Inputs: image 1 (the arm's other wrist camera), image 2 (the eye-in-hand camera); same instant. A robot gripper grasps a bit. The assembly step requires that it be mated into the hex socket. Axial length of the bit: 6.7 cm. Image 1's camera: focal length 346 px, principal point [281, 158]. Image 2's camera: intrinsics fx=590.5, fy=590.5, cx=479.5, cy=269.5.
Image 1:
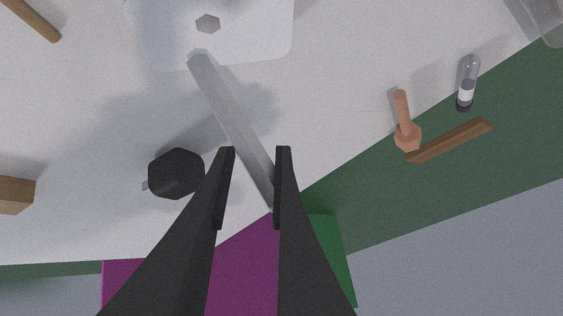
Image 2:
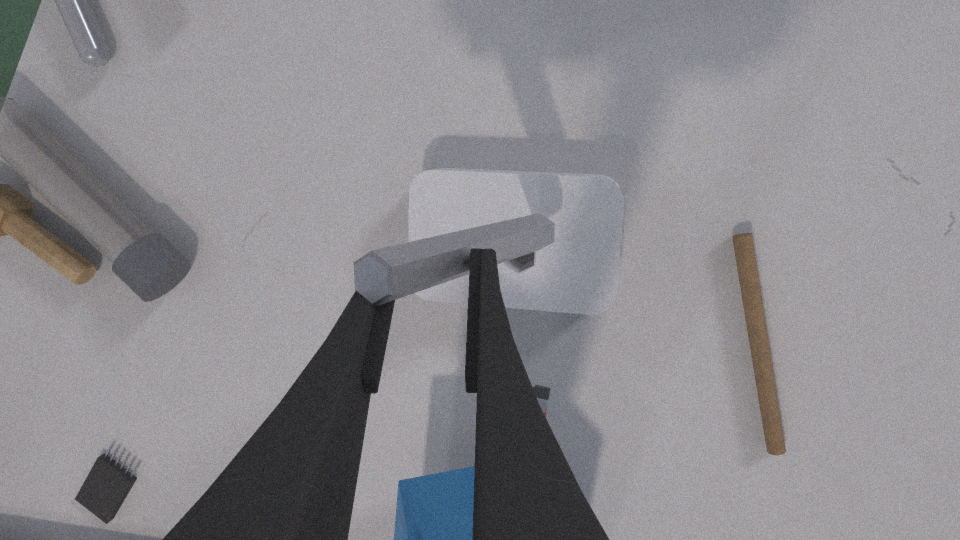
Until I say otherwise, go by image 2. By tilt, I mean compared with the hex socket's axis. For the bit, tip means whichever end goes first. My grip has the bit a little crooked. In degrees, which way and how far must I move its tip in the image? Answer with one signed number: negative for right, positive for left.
20°
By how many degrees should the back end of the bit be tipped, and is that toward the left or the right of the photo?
20°, toward the right.
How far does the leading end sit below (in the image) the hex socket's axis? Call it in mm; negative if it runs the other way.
-8.6
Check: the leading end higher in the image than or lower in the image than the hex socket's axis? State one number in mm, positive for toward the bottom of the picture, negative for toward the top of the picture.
-8.6
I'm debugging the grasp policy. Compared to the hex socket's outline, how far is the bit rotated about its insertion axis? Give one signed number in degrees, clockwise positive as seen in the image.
-3°
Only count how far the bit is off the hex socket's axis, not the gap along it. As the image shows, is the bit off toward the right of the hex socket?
Yes
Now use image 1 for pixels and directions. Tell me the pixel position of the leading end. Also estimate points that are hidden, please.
[197, 61]
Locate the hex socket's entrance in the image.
[208, 25]
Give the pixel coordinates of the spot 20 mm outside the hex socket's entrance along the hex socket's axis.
[213, 65]
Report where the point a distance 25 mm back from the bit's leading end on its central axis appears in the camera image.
[224, 108]
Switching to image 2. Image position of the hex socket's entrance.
[518, 255]
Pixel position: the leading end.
[540, 231]
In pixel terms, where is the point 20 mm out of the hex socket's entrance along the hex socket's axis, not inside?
[508, 270]
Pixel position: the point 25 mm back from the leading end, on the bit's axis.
[494, 244]
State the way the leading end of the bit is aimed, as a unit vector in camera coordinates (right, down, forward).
[0.51, -0.18, 0.84]
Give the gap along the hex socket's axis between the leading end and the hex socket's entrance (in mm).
9.1
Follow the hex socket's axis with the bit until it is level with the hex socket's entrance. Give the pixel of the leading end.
[543, 226]
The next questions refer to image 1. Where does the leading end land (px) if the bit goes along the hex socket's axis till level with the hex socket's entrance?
[195, 44]
